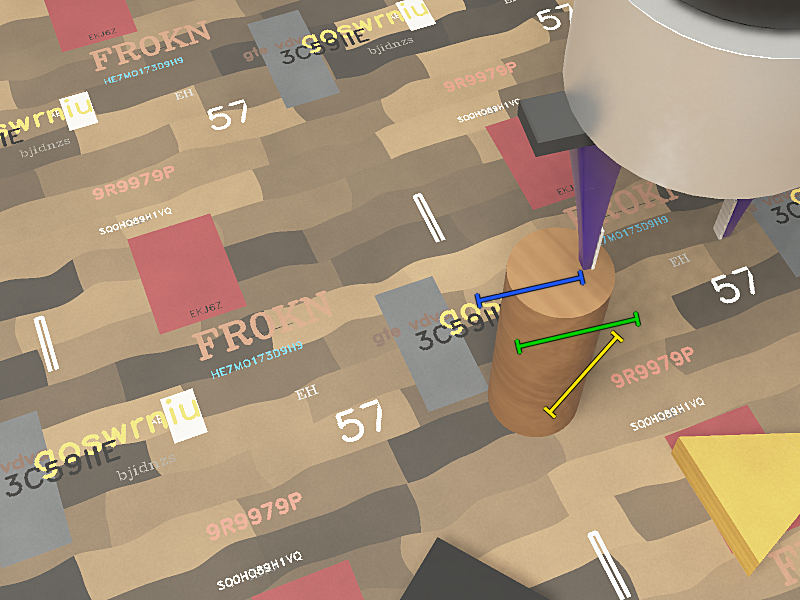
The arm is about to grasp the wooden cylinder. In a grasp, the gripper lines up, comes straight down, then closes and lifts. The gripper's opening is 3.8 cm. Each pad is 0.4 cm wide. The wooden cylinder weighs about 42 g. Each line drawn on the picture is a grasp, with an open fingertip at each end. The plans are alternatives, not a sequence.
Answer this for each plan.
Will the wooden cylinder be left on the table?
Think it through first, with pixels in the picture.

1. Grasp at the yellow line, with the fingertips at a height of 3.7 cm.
Open fingertips: (549, 412) and (617, 336)
Way in: clear.
The fingers overlap it by 4.5 cm from their tips.
They meet a corner or a slope.
That's too steep for friction to hold.
Answer: Yes.

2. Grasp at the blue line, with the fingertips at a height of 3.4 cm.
Open fingertips: (478, 300) and (581, 277)
Way in: clear.
Between the pads: nothing. They close 0.6 cm to the side of it.
Answer: Yes.
